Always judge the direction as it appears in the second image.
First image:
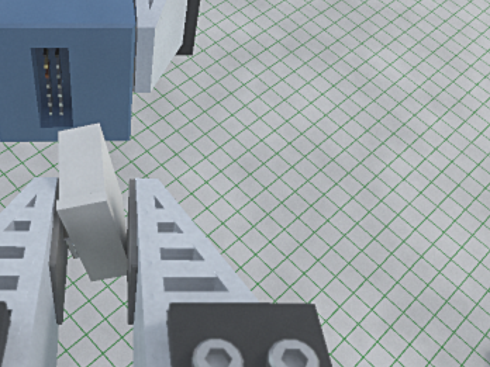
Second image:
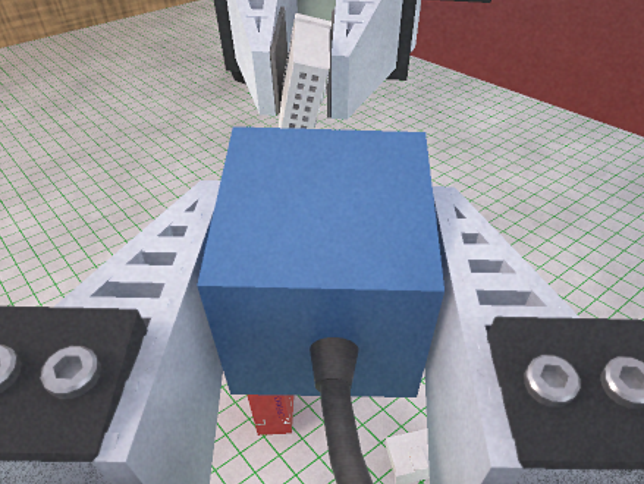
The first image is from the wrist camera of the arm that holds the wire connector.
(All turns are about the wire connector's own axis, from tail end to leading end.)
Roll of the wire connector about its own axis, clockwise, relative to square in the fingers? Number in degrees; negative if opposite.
13

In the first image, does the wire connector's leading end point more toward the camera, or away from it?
Away

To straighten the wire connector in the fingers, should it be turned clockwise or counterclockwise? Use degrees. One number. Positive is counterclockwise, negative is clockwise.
13

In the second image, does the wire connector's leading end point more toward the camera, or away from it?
Toward
